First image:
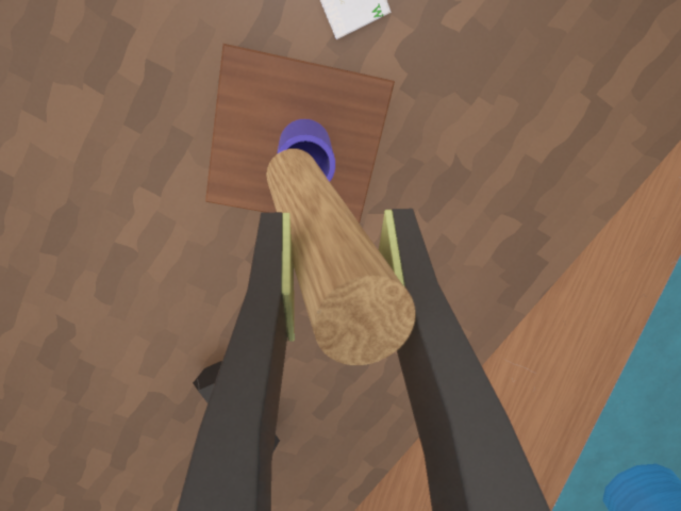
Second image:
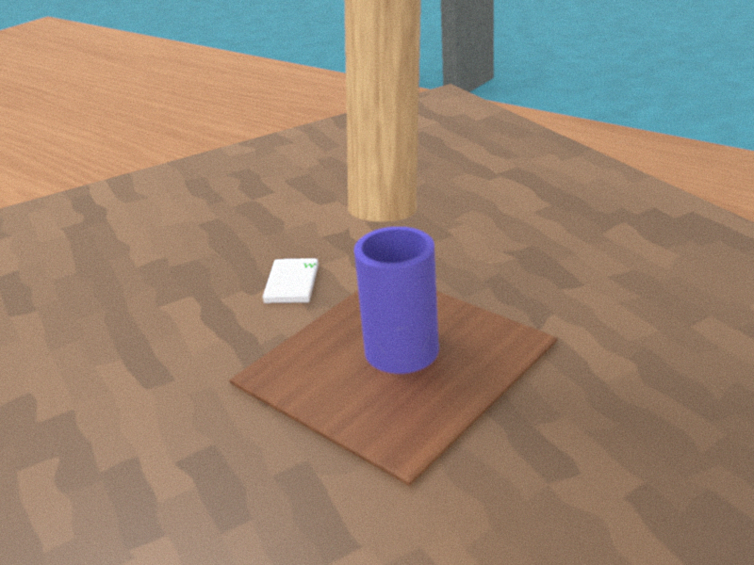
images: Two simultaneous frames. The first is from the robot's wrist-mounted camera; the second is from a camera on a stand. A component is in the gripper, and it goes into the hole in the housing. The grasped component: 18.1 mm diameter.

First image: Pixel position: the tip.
[292, 174]

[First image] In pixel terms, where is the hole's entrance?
[305, 165]

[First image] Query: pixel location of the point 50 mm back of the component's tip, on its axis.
[317, 225]

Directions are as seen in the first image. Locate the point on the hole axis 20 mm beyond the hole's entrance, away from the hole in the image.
[306, 180]

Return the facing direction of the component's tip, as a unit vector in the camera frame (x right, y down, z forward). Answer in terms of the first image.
[-0.19, -0.41, 0.89]

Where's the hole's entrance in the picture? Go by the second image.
[394, 245]

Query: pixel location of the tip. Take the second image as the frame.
[382, 209]

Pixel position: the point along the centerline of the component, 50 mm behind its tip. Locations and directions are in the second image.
[382, 12]

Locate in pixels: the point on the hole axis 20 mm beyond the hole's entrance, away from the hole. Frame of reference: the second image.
[389, 180]

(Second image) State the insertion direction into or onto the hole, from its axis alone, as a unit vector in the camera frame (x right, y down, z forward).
[0.07, 0.84, 0.54]

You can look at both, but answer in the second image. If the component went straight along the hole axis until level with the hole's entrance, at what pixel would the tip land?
[385, 253]

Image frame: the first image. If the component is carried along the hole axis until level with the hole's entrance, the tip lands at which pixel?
[293, 165]

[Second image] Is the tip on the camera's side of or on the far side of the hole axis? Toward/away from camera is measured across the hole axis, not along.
camera's side

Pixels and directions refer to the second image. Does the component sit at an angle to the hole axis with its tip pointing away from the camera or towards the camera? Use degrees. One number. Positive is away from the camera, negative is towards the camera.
-7

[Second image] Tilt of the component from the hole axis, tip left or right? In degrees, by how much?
left, 4 degrees

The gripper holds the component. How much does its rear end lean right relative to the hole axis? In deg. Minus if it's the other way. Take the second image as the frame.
4

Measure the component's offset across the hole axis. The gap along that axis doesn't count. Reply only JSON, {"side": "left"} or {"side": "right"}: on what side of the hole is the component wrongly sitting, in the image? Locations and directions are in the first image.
{"side": "left"}
